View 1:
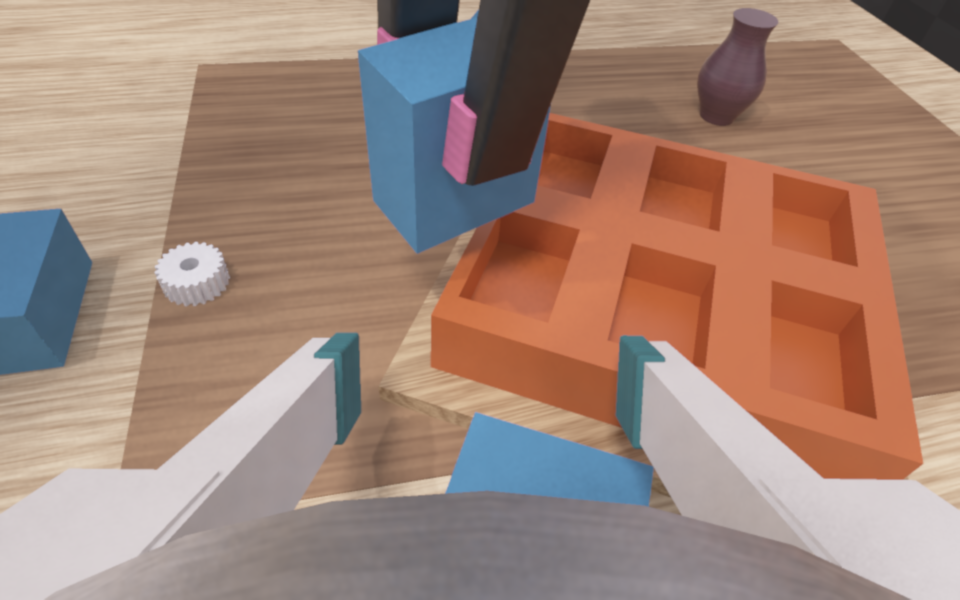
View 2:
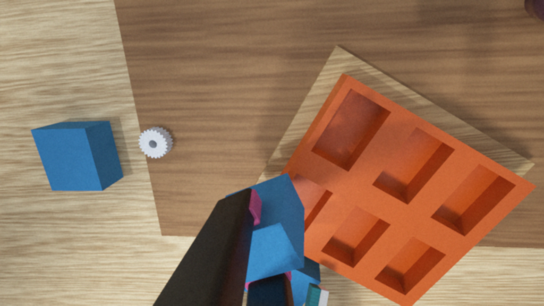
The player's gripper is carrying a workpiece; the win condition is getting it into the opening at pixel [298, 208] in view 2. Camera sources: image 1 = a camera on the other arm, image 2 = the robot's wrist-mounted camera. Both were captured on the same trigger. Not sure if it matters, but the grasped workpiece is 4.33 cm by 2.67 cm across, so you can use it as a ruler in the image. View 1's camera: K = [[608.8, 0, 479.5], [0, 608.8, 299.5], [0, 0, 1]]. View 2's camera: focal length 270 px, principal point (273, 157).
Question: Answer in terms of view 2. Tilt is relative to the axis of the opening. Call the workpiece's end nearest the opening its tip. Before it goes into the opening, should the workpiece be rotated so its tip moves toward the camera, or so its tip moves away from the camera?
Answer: It should be rotated so its tip moves away from the camera.

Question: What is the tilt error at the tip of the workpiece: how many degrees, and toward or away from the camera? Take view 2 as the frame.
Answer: 3° toward the camera

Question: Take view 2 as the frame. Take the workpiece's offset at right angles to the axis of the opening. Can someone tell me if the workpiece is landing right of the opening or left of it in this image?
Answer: It's landing left of it.

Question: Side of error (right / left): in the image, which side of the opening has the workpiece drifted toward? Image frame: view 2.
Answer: Left

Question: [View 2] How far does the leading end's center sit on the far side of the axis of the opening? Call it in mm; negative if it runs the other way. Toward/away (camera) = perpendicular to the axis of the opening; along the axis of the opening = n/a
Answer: -10.5

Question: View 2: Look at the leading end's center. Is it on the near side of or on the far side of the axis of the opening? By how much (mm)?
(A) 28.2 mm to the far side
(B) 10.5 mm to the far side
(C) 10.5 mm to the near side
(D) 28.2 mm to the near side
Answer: C

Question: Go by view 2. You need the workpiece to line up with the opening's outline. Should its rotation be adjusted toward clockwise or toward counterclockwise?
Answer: It should be adjusted toward counterclockwise.
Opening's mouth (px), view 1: (523, 260)
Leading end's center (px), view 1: (454, 201)
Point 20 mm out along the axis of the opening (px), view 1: (530, 213)
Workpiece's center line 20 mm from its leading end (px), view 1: (456, 150)
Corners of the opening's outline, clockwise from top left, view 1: (501, 208), (580, 229), (548, 322), (458, 296)
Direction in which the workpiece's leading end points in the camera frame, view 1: [-0.06, 0.63, 0.78]
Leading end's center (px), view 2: (264, 201)
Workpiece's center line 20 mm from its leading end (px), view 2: (260, 220)
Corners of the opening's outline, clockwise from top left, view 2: (296, 173), (333, 193), (299, 240), (265, 222)
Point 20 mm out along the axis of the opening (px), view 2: (297, 224)
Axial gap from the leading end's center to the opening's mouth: 15.9 mm
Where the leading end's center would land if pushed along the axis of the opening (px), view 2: (267, 190)
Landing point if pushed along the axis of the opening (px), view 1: (453, 238)

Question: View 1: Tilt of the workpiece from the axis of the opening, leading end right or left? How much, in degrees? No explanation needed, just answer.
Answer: 0 degrees
